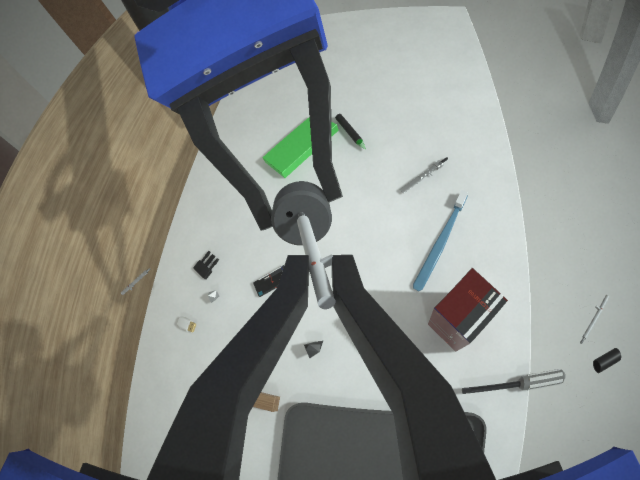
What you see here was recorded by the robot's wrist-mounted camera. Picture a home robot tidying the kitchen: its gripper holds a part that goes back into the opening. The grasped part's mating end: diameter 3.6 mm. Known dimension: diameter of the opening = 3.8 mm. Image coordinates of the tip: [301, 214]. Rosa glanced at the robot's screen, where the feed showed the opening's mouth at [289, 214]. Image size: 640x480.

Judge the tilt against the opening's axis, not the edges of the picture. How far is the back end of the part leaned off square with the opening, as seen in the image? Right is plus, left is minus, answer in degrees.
7°
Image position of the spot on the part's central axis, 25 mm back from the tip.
[307, 236]
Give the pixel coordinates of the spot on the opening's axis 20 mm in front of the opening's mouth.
[288, 231]
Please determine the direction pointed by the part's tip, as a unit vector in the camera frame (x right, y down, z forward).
[-0.17, -0.48, 0.86]
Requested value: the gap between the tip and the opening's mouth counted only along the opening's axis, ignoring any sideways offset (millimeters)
0
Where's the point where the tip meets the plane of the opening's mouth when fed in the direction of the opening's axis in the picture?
[301, 214]
